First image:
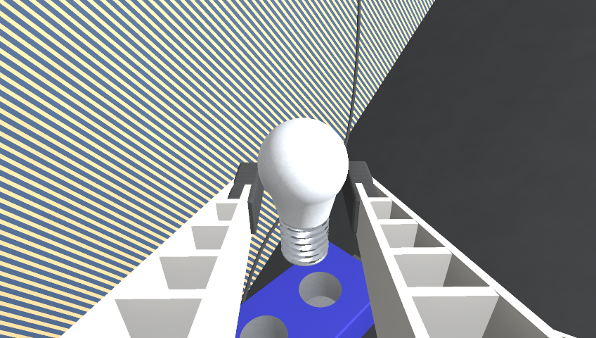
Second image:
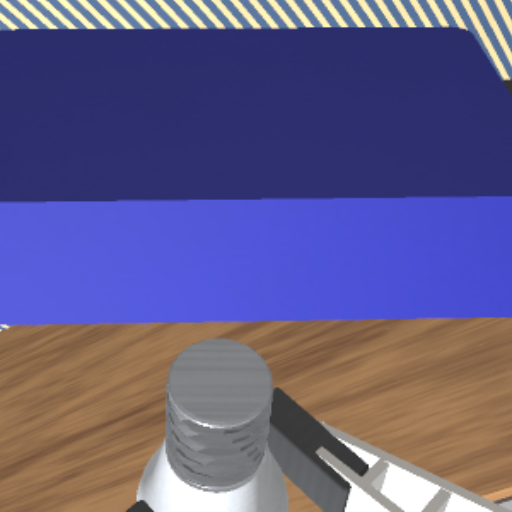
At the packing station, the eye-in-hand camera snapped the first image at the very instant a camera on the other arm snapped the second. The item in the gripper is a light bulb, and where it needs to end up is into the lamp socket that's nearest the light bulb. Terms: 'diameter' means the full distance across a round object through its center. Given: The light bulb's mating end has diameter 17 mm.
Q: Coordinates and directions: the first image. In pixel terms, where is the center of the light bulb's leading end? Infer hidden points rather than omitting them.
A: x=304, y=249

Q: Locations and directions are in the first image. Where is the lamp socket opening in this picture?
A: x=320, y=288

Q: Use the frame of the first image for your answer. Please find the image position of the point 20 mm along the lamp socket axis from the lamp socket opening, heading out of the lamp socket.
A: x=318, y=254

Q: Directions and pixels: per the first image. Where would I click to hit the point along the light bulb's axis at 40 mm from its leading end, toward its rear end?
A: x=302, y=148

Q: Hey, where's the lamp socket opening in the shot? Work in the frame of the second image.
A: x=150, y=214

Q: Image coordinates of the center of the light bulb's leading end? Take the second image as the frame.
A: x=220, y=378

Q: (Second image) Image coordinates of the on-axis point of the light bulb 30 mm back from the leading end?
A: x=213, y=489

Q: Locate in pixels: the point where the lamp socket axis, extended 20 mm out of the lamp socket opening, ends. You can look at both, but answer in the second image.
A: x=157, y=317

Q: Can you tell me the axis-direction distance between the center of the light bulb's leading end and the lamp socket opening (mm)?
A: 31.2 mm

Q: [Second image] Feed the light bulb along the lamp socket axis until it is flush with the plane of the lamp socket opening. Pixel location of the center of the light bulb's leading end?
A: x=219, y=225

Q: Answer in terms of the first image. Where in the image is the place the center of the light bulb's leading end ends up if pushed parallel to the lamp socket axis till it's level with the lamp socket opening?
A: x=308, y=305

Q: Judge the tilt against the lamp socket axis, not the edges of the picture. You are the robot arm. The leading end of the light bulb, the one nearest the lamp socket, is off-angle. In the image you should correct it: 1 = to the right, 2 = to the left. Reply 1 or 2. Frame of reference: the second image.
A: 2

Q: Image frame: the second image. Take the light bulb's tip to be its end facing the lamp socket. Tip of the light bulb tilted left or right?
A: Right

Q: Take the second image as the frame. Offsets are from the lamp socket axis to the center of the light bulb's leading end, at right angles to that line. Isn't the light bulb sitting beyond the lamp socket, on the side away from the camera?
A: No

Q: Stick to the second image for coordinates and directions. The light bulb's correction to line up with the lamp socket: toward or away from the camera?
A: Away

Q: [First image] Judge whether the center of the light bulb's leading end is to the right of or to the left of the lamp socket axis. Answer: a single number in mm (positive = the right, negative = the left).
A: -5.2

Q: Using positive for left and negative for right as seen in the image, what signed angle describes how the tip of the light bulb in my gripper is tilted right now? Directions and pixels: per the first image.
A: 1.8°

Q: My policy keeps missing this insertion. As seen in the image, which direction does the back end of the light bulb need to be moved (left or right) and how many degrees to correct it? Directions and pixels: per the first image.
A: Left, 1.8 degrees
